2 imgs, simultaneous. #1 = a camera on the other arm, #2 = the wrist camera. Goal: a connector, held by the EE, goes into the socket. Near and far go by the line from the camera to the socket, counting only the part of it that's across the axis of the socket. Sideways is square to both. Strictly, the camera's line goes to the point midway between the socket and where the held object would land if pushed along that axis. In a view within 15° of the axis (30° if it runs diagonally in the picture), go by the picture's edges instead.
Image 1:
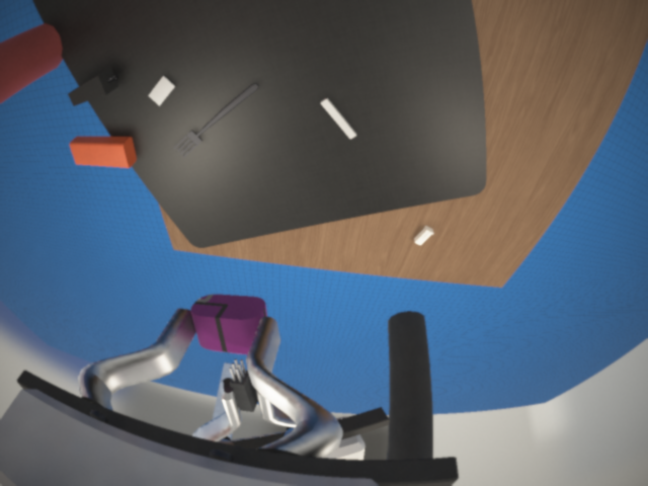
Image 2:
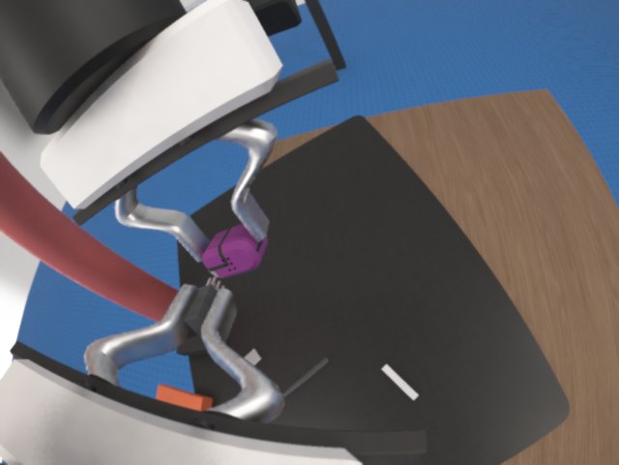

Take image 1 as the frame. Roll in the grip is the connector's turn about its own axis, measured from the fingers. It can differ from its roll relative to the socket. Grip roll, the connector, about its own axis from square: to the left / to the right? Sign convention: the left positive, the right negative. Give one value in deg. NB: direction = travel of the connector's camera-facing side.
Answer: 26
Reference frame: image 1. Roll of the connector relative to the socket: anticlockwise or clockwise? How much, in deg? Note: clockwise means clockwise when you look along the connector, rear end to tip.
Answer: anticlockwise, 3 degrees
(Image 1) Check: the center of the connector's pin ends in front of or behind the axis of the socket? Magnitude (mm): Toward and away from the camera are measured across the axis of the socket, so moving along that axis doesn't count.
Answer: behind, 0.7 mm
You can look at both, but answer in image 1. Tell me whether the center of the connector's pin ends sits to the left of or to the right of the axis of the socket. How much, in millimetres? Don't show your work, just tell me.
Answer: left, 1.5 mm
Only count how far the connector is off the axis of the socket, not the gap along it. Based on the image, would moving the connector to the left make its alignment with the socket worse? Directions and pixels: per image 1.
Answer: Yes
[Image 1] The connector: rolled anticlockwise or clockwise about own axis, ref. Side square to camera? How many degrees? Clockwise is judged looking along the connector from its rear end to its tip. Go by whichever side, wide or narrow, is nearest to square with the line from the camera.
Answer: anticlockwise, 34 degrees
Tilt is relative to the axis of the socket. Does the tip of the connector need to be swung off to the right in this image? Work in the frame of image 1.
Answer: Yes.
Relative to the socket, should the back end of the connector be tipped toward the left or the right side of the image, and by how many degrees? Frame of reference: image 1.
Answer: Toward the left side, 4 degrees
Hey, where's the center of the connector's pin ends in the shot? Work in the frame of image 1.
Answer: (236, 364)
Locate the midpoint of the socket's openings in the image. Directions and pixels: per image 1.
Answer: (235, 342)
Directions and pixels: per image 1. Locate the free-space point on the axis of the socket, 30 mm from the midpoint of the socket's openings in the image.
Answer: (248, 398)
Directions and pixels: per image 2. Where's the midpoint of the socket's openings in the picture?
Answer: (228, 264)
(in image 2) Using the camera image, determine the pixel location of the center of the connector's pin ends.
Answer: (217, 282)
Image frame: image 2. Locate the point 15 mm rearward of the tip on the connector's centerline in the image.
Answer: (205, 310)
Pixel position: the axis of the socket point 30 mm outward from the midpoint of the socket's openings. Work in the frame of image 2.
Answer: (201, 319)
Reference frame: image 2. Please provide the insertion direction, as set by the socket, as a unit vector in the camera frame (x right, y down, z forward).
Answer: [0.10, -0.52, 0.85]
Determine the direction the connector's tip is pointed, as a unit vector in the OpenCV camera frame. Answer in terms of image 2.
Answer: [0.03, -0.49, 0.87]
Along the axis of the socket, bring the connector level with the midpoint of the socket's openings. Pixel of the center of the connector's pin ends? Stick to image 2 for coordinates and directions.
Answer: (225, 265)
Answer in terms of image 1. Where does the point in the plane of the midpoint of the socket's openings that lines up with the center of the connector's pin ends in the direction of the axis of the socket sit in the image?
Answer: (231, 342)
